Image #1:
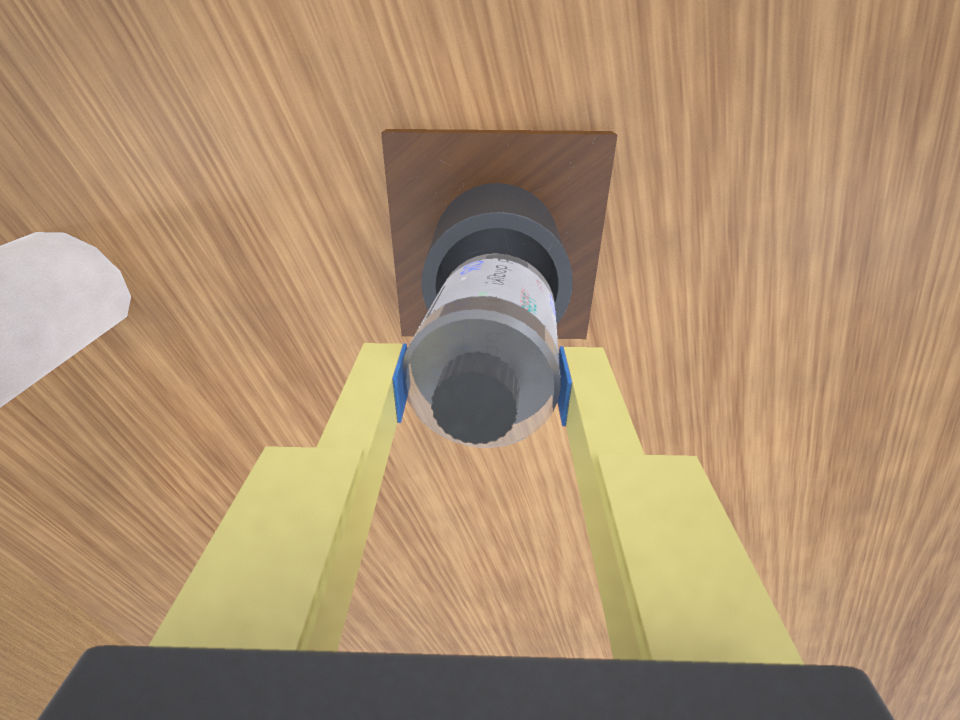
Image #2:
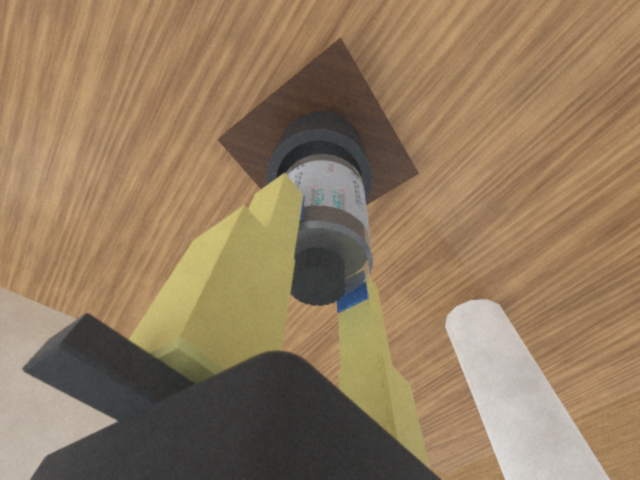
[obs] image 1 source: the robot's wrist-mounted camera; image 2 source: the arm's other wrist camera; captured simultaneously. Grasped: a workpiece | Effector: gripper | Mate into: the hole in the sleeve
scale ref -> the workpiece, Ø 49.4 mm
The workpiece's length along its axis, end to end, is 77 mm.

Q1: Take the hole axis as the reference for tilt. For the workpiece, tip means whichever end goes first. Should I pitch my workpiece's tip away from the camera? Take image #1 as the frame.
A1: No.

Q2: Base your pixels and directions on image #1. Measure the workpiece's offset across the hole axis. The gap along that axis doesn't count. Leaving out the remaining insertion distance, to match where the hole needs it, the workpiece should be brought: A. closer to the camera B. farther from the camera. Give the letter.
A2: A

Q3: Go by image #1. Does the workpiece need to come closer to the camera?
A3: Yes.

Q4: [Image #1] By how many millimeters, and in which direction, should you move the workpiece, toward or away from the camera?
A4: 3.0 mm toward the camera

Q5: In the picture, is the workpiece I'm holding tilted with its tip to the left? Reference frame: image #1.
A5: No

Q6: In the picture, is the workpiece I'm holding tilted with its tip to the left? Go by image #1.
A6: No
